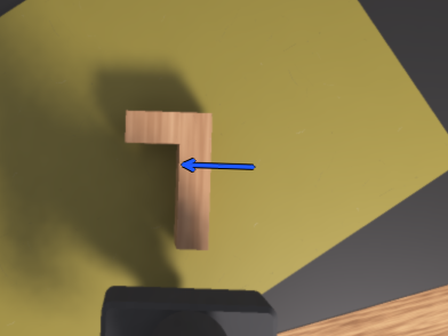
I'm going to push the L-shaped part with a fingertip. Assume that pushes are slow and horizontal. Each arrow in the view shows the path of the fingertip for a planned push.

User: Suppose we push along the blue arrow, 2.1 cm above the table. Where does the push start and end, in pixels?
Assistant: From (252, 167) to (184, 164)

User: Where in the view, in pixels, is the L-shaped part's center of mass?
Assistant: (181, 165)

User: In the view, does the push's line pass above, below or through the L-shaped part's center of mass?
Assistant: Through it

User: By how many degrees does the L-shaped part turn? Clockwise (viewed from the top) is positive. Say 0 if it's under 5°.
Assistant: 0
